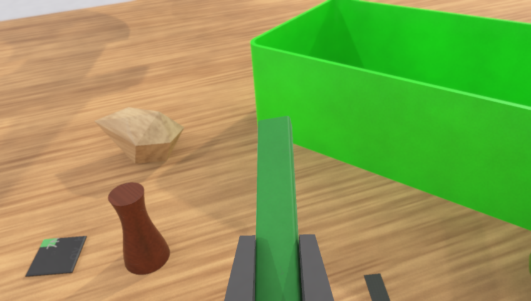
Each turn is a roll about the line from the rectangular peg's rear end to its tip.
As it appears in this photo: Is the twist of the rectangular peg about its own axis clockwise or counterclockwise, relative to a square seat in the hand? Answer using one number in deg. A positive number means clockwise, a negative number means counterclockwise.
-11
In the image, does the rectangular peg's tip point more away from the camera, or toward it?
Away
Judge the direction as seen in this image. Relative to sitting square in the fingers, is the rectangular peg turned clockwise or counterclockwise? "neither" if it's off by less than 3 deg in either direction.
Counterclockwise
